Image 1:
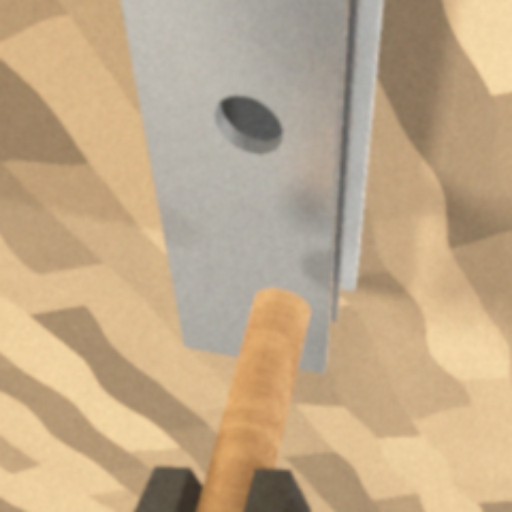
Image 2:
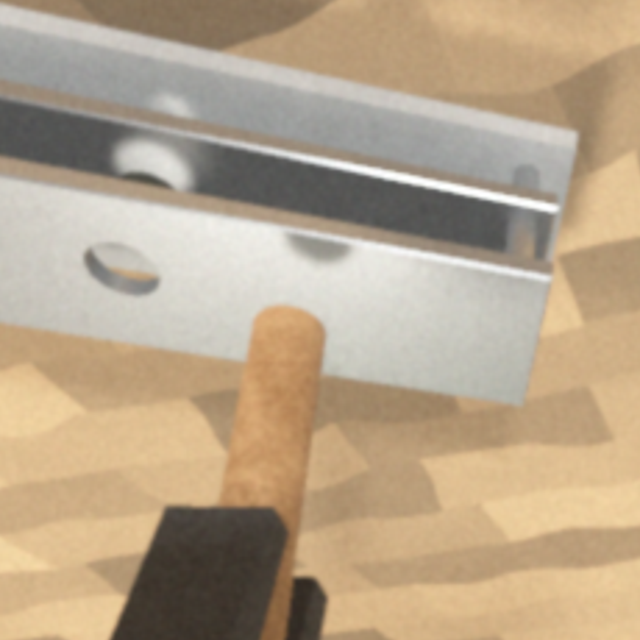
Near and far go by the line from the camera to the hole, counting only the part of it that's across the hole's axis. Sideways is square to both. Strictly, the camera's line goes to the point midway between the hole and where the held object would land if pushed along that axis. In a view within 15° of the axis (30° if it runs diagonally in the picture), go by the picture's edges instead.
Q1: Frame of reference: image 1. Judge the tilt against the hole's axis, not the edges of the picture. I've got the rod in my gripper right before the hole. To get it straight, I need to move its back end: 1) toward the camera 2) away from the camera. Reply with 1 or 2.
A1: 1

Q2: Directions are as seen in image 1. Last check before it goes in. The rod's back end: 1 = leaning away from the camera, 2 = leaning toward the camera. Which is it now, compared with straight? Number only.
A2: 1

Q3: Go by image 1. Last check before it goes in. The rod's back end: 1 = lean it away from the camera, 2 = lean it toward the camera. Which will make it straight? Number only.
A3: 2

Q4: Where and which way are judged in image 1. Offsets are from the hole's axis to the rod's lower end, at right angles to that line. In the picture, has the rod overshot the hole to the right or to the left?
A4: It has overshot to the right.

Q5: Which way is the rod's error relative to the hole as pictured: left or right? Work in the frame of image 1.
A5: Right

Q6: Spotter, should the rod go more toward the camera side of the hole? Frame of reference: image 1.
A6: Yes

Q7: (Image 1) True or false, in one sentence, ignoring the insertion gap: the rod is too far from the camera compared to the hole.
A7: True, it is too far from the camera.
